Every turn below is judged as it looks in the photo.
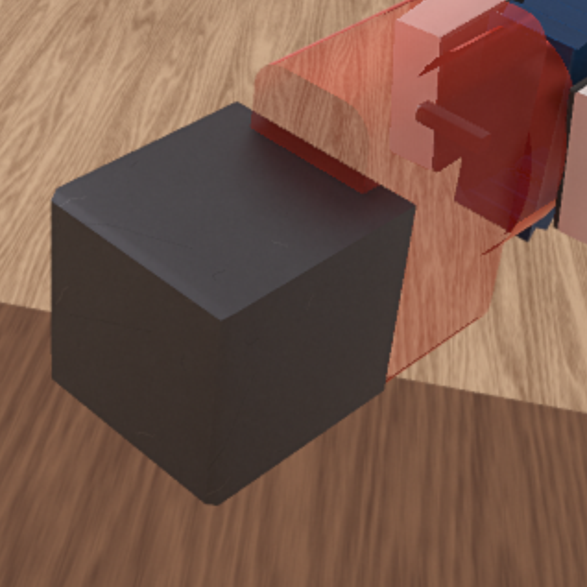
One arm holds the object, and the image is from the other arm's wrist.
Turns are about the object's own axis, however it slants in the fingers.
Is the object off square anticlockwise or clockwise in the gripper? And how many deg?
clockwise, 4°
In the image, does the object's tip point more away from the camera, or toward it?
toward
